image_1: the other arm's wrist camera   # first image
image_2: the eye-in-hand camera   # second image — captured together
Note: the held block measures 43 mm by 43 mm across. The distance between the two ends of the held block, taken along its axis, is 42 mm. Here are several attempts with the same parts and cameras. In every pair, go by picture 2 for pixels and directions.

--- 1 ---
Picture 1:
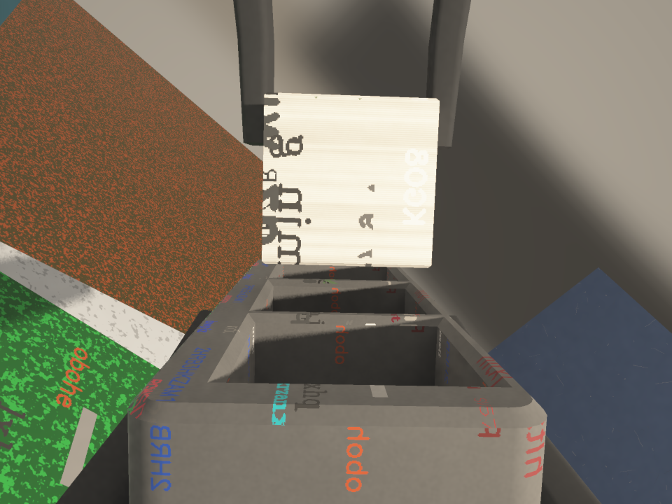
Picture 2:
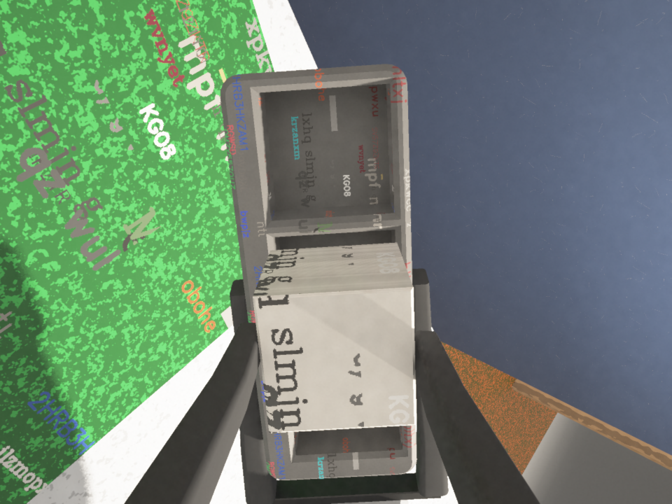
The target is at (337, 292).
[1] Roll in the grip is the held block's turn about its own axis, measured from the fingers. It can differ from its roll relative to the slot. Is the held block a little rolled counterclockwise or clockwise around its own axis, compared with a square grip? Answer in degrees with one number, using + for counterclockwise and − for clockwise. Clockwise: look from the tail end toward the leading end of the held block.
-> 7
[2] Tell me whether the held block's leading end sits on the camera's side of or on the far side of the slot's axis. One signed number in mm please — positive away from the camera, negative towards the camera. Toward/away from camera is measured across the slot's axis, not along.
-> 0
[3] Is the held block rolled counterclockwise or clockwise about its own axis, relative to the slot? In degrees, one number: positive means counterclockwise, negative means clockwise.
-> 0
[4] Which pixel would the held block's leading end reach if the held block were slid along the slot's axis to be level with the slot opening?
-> (337, 291)

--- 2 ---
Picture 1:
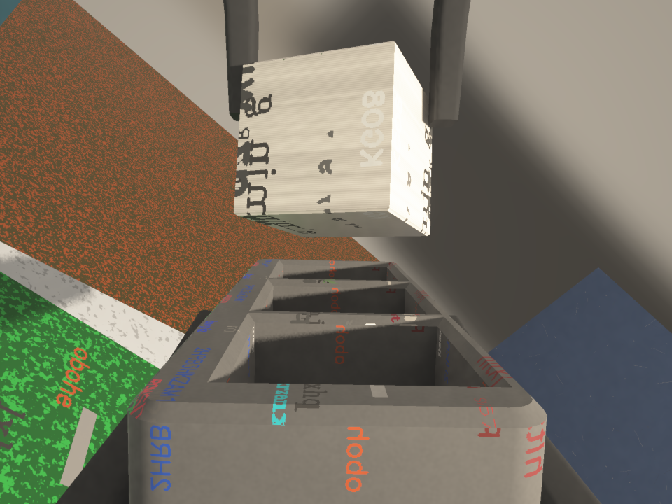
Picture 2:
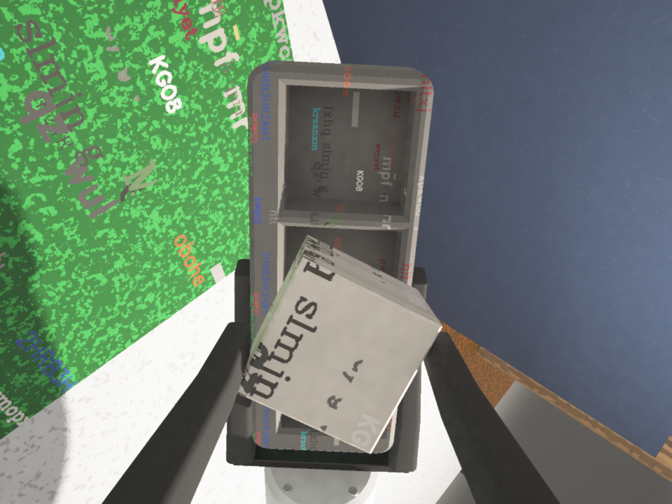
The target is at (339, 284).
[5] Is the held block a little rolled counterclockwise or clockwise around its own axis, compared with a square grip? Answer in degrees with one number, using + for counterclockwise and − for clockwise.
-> -24
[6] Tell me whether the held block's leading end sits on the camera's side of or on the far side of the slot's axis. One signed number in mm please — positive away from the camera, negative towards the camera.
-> 2
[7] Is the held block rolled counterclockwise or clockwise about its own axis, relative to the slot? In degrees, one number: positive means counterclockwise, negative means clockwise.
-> -24
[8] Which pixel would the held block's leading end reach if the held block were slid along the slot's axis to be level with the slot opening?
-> (335, 289)

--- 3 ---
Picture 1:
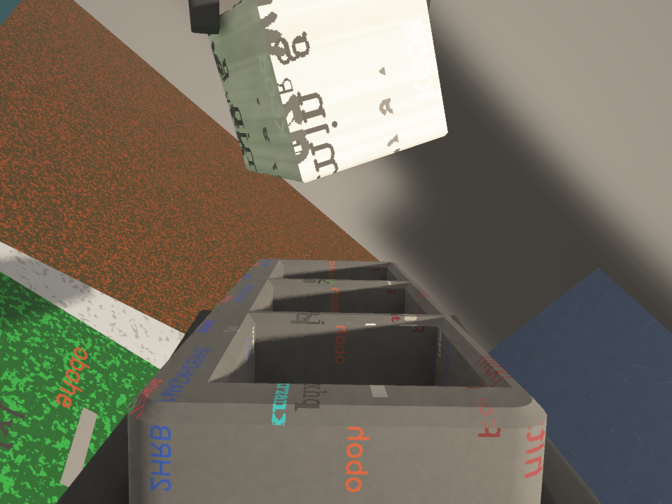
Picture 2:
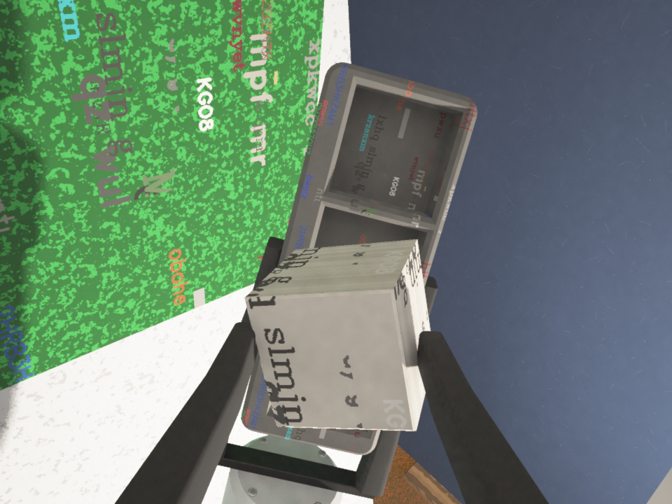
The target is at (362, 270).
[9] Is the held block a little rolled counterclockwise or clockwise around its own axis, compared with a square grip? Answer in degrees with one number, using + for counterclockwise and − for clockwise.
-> 14
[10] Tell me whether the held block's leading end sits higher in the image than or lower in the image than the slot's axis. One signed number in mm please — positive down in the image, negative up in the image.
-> 1
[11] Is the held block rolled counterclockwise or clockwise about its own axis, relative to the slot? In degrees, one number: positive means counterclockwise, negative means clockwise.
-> 24
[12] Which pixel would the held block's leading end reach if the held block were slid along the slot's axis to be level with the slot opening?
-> (357, 273)

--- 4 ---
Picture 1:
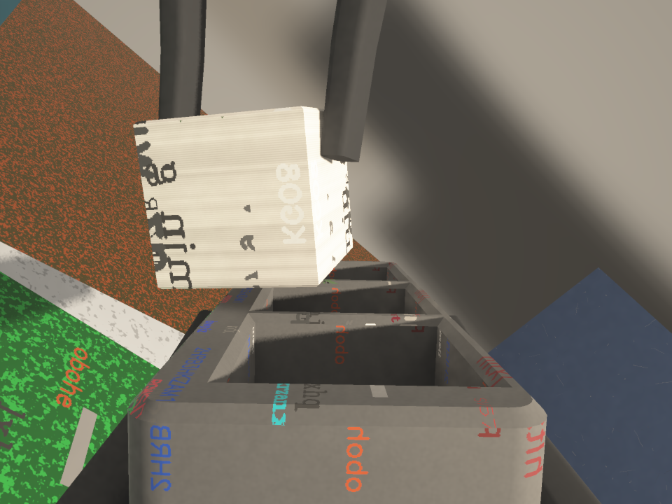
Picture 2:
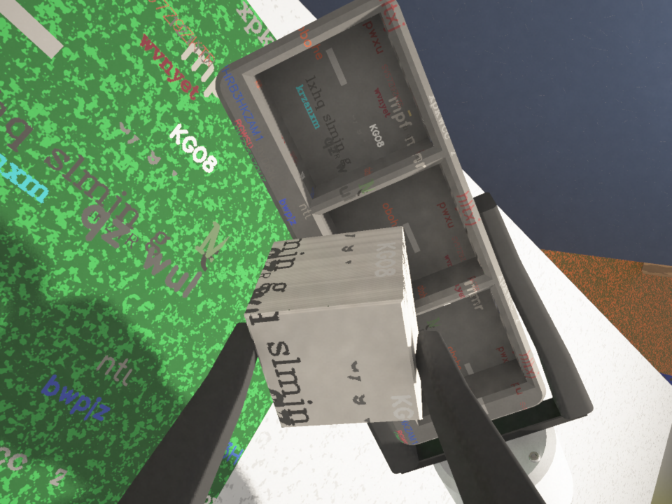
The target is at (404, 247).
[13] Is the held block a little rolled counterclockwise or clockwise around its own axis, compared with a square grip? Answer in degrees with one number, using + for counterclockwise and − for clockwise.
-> 14
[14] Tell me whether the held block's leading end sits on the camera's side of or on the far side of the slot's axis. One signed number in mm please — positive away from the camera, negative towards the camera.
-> 10
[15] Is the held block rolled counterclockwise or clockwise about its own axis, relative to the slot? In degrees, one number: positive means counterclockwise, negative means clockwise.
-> -15
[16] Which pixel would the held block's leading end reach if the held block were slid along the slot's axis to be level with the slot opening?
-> (349, 277)
